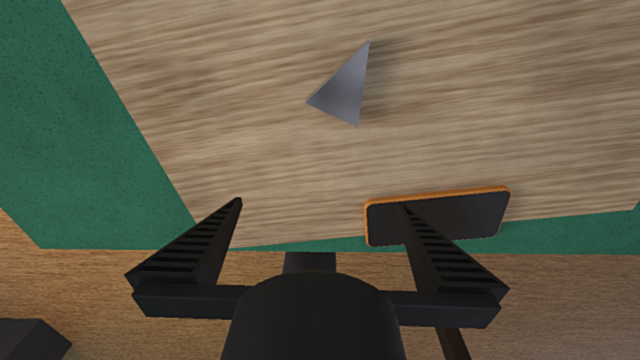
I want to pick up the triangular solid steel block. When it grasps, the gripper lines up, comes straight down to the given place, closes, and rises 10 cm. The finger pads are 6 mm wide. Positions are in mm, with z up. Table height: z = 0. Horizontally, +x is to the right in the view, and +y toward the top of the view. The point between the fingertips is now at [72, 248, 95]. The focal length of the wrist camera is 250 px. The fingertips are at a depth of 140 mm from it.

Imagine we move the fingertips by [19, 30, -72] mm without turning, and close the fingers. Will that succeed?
No.
